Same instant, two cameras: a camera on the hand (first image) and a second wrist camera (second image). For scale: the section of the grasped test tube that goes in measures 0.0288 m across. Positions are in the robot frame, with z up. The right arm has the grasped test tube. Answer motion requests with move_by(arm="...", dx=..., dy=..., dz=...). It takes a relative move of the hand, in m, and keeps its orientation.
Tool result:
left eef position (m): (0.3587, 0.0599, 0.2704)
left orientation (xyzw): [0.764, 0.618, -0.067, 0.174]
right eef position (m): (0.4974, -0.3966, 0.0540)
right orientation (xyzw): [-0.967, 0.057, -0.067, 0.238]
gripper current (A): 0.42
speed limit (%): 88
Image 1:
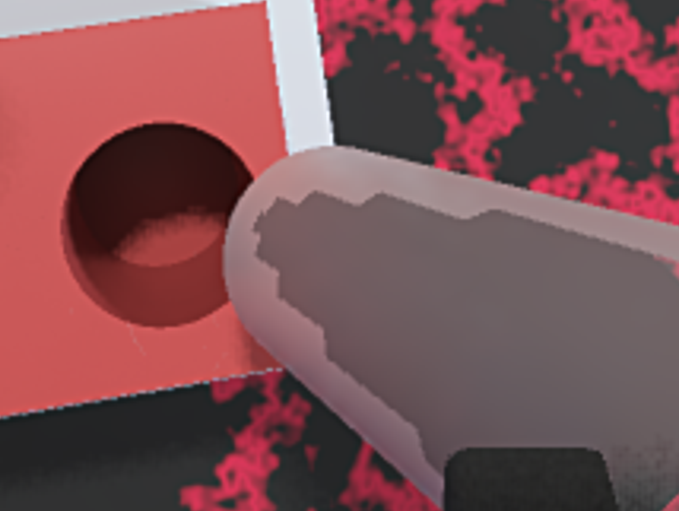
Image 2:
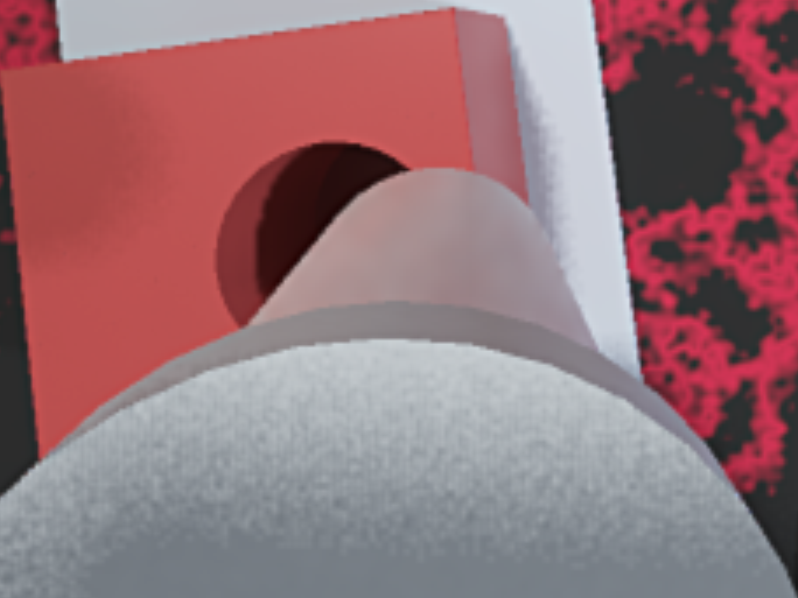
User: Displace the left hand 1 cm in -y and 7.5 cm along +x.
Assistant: move_by(arm="left", dx=0.0750, dy=-0.0100, dz=0.0000)
